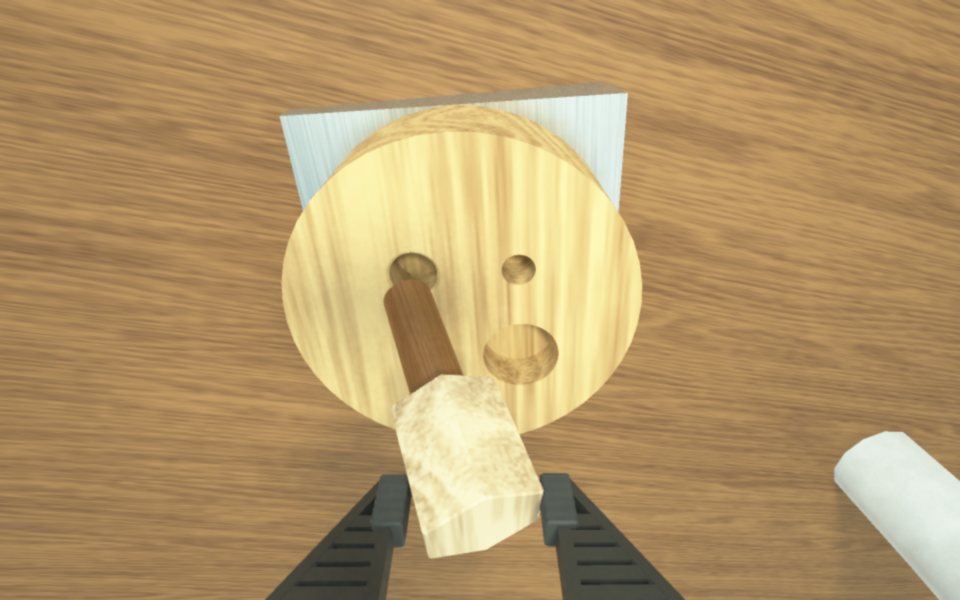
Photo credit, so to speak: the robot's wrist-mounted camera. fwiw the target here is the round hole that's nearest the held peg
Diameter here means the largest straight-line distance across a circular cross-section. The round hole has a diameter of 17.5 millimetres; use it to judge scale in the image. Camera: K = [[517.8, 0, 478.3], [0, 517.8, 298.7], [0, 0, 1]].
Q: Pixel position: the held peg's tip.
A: (407, 298)
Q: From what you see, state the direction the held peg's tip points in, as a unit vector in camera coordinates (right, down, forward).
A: [-0.32, -0.69, 0.65]
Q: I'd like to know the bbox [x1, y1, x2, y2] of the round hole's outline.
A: [388, 253, 437, 296]
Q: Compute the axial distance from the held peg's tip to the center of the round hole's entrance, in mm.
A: 15
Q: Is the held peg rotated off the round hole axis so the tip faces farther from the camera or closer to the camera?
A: Closer
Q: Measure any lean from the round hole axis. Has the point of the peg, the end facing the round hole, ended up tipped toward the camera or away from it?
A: Toward the camera
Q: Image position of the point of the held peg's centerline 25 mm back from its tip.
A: (426, 354)
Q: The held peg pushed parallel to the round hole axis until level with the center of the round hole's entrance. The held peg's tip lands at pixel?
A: (412, 276)
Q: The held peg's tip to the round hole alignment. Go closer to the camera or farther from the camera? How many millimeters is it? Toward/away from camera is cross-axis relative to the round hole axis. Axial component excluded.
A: 0 mm
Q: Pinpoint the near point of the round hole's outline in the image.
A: (418, 254)
